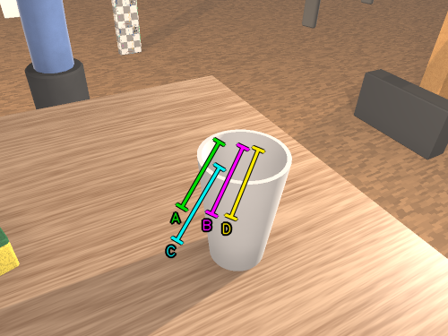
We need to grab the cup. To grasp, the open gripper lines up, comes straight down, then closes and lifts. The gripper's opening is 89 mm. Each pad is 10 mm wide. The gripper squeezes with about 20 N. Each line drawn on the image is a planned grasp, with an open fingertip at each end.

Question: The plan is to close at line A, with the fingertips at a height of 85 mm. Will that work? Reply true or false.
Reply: false
